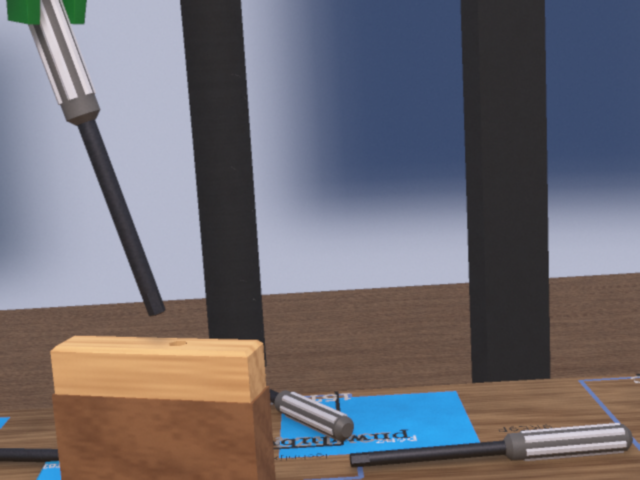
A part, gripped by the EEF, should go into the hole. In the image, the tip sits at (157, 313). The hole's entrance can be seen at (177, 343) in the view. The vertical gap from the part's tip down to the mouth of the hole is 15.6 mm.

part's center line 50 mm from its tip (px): (115, 200)
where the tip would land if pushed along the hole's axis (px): (161, 350)
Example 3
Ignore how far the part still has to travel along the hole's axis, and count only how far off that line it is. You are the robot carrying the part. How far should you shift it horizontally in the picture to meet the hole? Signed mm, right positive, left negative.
+7.2 mm
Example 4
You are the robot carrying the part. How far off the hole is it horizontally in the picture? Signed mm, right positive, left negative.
-7.2 mm
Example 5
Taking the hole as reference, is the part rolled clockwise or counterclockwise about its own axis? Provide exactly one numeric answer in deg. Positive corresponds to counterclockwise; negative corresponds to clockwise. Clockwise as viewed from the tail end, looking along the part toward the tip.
-21.1
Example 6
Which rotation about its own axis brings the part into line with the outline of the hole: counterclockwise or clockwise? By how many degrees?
counterclockwise, 21.1°
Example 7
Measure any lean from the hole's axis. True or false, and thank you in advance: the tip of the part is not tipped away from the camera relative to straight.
True
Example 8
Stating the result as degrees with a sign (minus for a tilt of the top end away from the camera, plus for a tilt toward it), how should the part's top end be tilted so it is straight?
+4.9°
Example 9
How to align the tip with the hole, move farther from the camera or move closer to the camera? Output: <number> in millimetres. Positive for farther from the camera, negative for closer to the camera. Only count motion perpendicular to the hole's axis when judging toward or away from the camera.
7.3
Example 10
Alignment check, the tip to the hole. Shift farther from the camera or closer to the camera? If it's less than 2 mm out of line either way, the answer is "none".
farther
